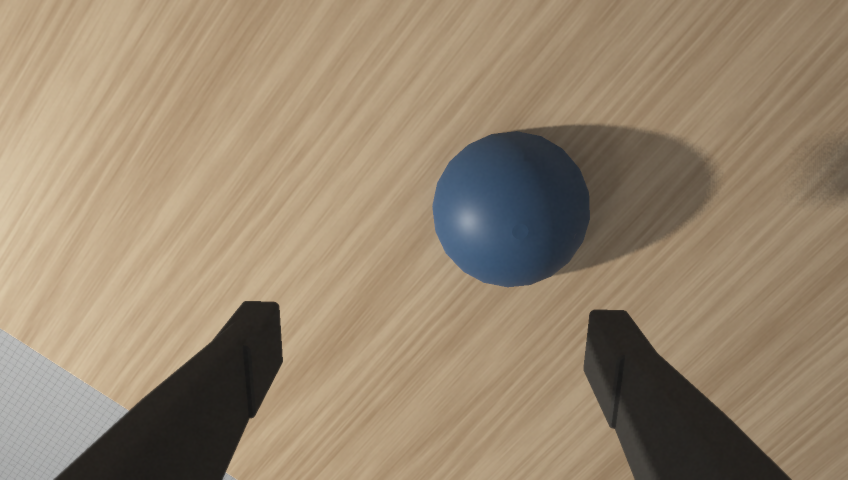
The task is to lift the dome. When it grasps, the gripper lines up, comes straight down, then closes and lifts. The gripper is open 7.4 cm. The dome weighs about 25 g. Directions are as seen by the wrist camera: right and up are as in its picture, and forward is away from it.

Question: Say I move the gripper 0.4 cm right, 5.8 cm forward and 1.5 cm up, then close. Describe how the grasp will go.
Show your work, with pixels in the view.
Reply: Open fingertips: (333, 263) and (549, 268)
Their height above the table: 1.2 cm
Way in: a finger hits the dome at (559, 255).
Answer: A finger hits the dome on the way in.

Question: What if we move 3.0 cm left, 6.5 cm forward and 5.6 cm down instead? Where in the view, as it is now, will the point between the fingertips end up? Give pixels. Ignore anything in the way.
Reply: (344, 465)

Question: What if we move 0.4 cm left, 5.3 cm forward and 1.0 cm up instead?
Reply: (419, 280)
